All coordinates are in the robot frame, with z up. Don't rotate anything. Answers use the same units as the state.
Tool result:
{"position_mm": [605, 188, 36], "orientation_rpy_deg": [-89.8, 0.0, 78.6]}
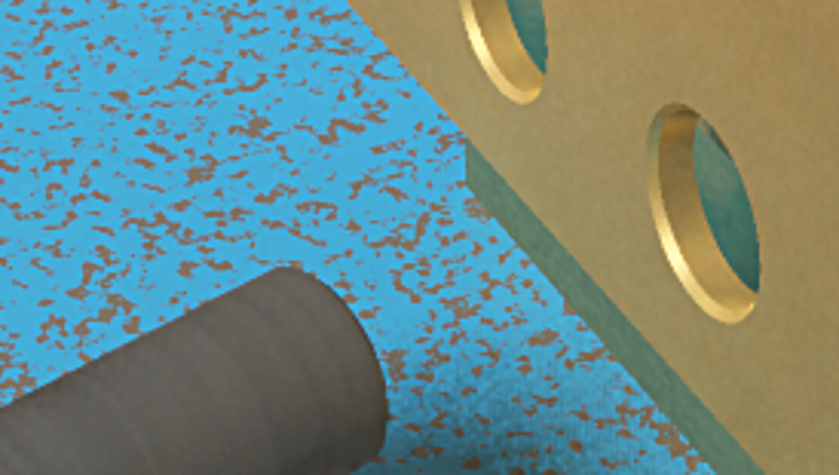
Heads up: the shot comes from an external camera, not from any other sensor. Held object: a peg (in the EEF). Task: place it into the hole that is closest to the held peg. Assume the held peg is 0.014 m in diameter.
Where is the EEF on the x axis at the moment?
605 mm
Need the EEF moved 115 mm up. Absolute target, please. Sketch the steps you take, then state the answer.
Now at [605, 188, 36]
Move by [0, 0, 115]
x: 605 + 0 = 605
y: 188 + 0 = 188
z: 36 + 115 = 151
So: [605, 188, 151]
